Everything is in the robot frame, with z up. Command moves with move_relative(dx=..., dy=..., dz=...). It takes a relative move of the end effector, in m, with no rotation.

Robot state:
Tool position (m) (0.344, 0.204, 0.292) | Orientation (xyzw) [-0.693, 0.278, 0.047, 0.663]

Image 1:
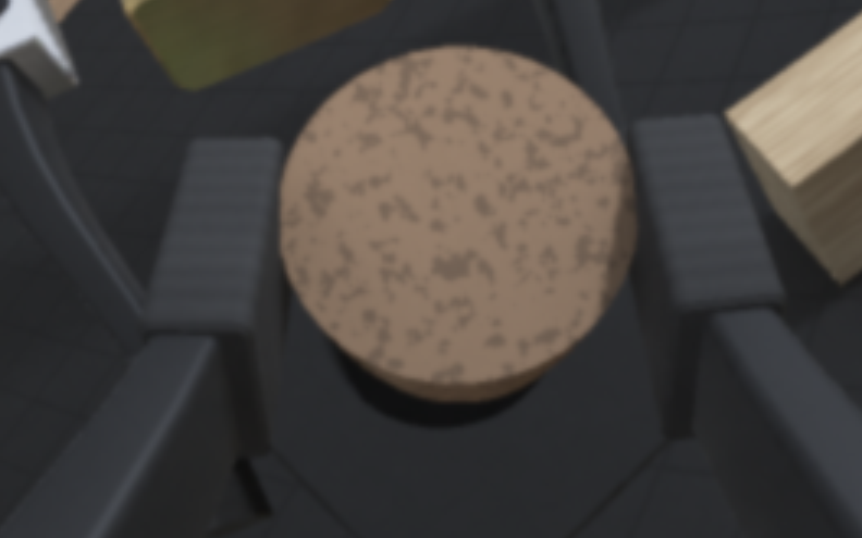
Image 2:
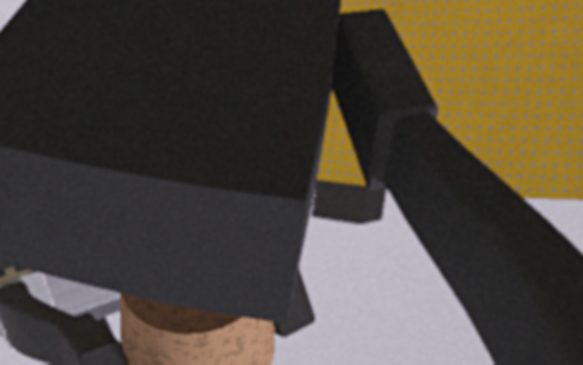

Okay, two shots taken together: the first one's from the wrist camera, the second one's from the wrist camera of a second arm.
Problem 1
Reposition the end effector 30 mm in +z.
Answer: move_relative(dx=0.000, dy=0.000, dz=0.030)
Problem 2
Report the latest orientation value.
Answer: [-0.693, 0.278, 0.047, 0.663]
